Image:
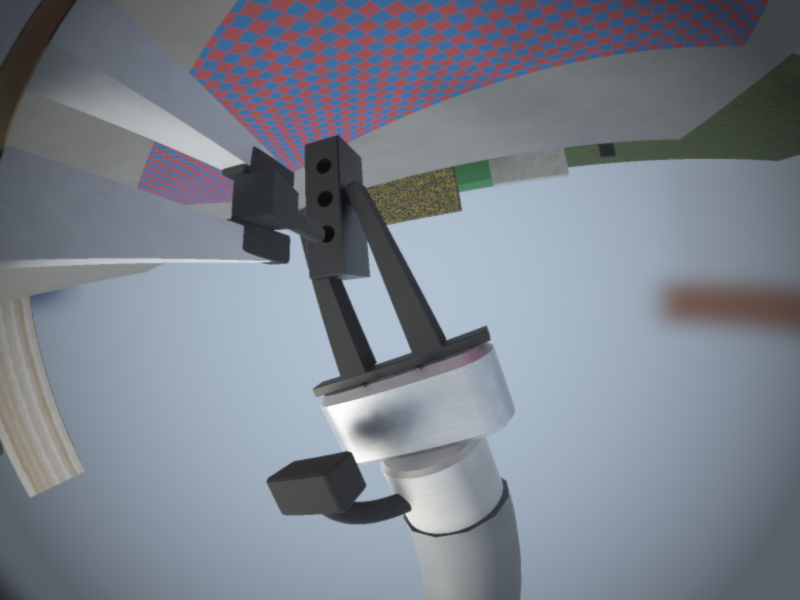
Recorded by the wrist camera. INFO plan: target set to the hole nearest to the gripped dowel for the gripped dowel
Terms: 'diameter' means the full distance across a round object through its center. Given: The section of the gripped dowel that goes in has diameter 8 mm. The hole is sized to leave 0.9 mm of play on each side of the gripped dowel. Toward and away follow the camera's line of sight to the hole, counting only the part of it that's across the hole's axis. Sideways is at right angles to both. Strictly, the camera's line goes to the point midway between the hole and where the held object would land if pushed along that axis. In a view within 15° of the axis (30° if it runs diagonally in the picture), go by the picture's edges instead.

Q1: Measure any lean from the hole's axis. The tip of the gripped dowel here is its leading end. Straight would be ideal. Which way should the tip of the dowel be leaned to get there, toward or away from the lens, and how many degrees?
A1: Toward the lens, 17°
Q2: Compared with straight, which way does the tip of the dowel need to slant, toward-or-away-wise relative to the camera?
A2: Toward the camera
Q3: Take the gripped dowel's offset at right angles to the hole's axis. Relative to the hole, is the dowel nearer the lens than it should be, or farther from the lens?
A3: Nearer
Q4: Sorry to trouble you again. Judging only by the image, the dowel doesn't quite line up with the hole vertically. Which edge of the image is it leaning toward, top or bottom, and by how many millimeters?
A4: Bottom, 2 mm
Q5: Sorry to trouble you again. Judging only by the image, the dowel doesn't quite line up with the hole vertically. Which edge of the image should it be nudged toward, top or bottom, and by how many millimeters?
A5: Top, 2 mm
